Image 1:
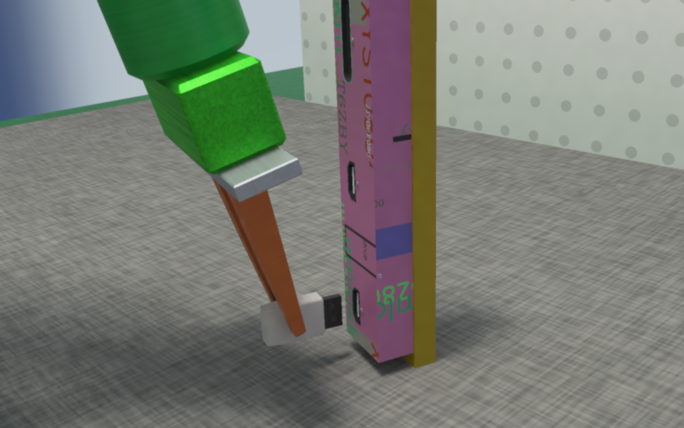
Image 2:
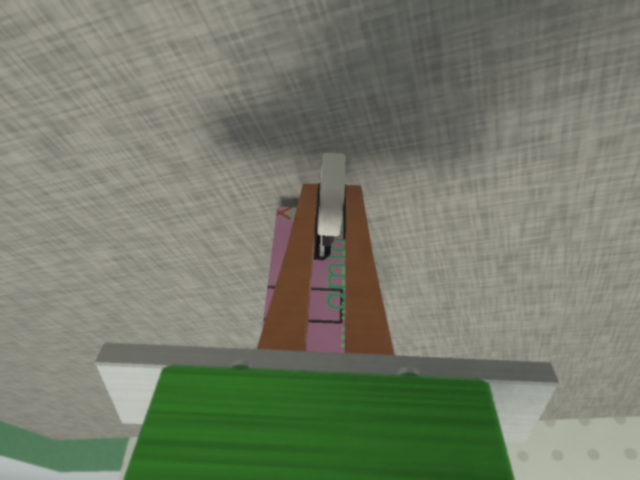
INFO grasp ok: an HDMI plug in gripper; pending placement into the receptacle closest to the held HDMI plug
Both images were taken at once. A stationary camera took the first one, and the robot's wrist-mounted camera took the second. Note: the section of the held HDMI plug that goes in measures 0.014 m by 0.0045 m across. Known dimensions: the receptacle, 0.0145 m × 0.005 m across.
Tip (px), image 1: (340, 308)
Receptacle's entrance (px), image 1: (356, 305)
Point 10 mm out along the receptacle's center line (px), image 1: (335, 310)
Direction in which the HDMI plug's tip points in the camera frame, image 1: [0.92, -0.17, 0.36]
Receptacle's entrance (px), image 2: (322, 243)
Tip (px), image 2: (328, 232)
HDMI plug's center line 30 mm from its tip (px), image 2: (332, 179)
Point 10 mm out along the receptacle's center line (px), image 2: (322, 228)
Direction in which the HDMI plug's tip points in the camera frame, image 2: [-0.04, 0.58, 0.81]
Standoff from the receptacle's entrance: 0.0067 m
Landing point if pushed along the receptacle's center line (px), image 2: (327, 241)
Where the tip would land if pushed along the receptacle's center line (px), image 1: (354, 304)
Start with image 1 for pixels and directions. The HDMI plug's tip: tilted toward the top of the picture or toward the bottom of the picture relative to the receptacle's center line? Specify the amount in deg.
Down, 1°
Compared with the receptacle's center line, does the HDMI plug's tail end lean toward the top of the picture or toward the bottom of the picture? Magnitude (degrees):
Up, 1°
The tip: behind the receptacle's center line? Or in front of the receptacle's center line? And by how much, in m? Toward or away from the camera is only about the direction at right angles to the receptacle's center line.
Behind, 0.0022 m
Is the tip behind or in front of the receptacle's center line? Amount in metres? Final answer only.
Behind, 0.0022 m
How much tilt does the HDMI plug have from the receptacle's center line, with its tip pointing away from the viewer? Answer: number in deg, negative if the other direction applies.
-2
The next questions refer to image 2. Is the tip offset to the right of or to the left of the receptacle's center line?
Right
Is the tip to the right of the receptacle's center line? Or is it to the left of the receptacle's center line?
Right
